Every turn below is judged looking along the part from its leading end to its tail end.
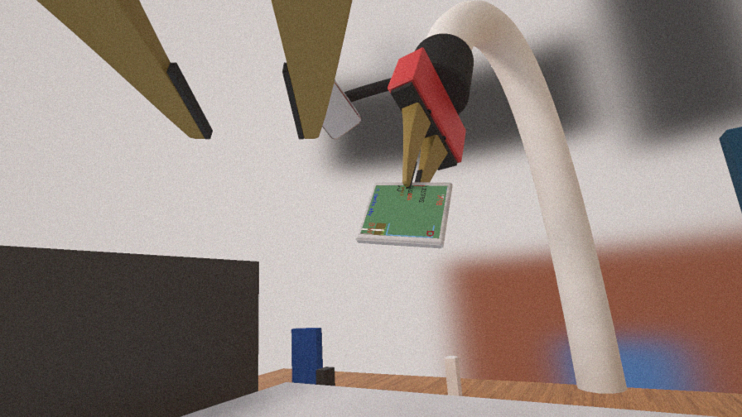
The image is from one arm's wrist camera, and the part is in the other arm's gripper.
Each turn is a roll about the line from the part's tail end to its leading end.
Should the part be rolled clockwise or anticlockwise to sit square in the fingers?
Anticlockwise
